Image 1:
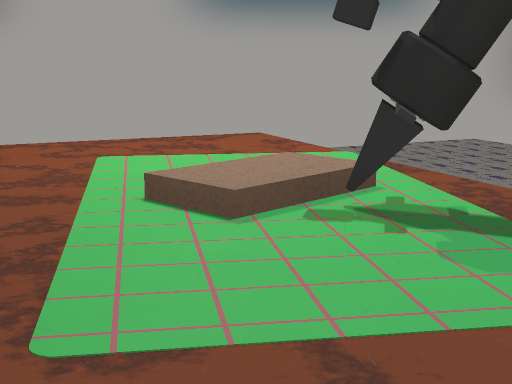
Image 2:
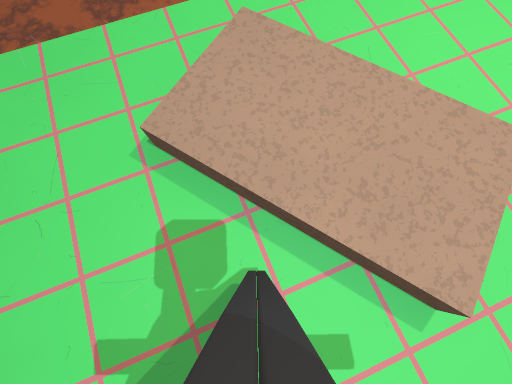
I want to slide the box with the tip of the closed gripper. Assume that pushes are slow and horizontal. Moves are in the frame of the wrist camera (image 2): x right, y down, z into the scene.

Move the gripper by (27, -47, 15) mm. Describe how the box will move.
It slides along with almost no turn.

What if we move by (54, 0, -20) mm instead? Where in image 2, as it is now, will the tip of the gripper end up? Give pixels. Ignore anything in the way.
(394, 292)
